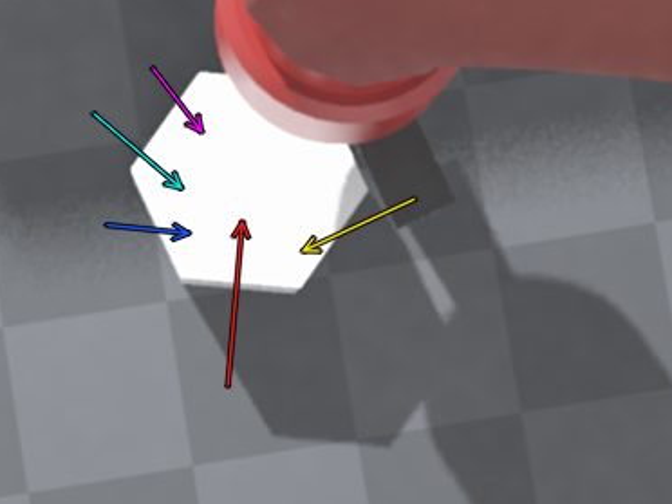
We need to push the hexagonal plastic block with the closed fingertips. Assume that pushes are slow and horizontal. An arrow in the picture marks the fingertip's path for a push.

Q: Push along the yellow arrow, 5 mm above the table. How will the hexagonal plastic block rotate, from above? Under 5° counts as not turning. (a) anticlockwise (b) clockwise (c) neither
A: b

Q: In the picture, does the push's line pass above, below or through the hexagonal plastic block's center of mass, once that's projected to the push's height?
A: Below it

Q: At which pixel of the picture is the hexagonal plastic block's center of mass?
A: (248, 185)

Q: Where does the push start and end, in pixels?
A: From (414, 199) to (303, 250)
